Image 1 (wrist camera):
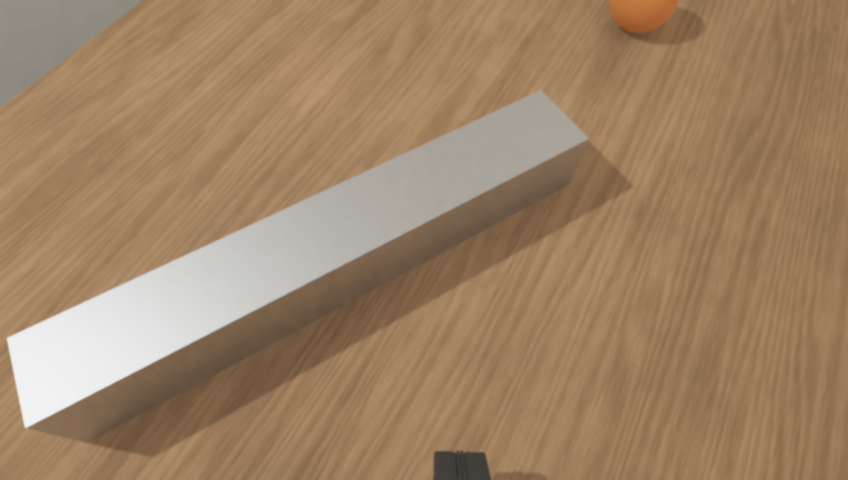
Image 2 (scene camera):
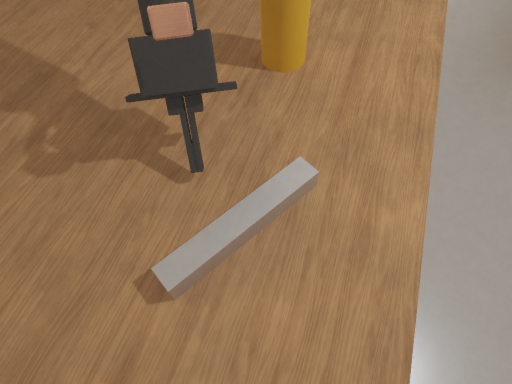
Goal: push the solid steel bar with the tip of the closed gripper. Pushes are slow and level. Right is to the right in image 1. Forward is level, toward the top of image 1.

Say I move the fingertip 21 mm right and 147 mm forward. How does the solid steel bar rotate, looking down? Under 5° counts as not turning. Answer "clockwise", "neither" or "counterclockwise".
counterclockwise
